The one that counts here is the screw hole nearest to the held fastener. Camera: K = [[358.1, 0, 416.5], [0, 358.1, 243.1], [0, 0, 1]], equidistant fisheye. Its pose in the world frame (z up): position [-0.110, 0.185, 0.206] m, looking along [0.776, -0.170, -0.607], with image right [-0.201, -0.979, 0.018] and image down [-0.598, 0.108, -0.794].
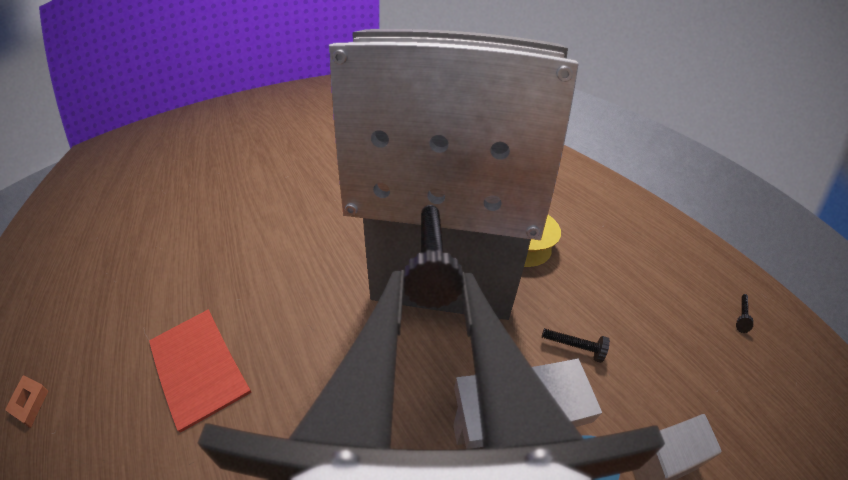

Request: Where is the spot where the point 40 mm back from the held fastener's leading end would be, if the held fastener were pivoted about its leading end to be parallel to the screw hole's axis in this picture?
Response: (411, 275)

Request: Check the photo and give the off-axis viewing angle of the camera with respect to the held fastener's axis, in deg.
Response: 27°

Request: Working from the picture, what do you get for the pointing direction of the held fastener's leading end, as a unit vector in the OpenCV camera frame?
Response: [0.01, -0.53, 0.85]

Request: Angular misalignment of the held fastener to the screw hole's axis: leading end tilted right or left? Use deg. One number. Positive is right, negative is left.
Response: -9

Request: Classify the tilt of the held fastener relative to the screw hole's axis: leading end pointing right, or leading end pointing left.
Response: left

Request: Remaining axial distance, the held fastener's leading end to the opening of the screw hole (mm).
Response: 20.0 mm

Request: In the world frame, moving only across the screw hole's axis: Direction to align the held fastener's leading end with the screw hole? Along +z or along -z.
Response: -z

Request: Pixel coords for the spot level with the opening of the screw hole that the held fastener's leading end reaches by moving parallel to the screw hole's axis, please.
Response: (436, 190)

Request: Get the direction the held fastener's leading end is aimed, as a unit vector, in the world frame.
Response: [0.97, -0.21, -0.10]

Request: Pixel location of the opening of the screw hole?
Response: (436, 196)

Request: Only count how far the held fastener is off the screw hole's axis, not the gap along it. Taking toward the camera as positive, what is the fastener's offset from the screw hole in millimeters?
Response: 3.2 mm

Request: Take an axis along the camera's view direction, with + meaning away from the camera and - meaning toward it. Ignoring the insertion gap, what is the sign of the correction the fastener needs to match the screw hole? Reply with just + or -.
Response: +

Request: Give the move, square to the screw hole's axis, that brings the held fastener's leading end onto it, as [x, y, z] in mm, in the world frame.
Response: [0.1, 0.2, -3.2]

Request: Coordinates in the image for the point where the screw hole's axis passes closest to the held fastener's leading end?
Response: (429, 219)

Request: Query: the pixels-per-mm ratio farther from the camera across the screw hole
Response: 1.8

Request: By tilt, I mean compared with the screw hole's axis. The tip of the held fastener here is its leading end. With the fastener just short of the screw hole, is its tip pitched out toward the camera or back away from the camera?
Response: Back away from the camera
